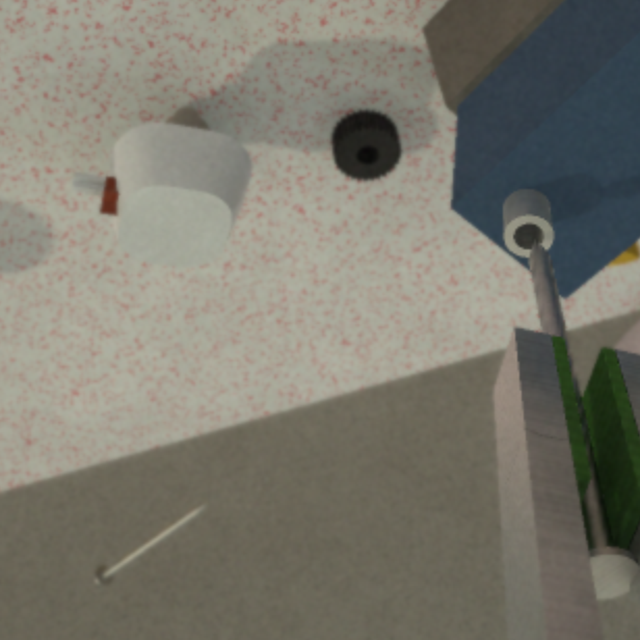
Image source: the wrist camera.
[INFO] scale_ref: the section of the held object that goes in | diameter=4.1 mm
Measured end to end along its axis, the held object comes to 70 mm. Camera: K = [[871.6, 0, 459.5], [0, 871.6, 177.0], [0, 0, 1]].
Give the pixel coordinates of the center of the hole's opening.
(528, 236)

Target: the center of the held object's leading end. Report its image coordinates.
(535, 239)

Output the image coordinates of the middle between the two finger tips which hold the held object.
(571, 372)

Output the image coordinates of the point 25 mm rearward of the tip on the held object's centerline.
(553, 328)

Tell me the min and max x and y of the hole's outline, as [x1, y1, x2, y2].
[513, 223, 544, 249]

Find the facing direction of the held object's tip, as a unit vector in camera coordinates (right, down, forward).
[-0.05, -0.52, 0.85]

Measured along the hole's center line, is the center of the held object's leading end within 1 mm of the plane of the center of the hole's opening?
Yes

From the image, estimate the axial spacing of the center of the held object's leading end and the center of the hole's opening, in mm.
0.2

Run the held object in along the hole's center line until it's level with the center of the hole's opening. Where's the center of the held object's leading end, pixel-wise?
(535, 239)

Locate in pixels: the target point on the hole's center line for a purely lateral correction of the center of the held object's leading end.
(528, 237)

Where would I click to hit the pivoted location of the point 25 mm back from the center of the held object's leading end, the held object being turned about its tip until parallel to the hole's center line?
(543, 321)

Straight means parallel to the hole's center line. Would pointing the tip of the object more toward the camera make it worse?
Yes

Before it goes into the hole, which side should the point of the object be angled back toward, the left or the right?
It should be angled back toward the right.

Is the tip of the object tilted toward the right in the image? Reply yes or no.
no

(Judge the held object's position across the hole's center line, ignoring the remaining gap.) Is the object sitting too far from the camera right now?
Yes

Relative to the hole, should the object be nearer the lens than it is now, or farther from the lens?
Nearer

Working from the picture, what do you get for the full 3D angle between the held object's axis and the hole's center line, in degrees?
5
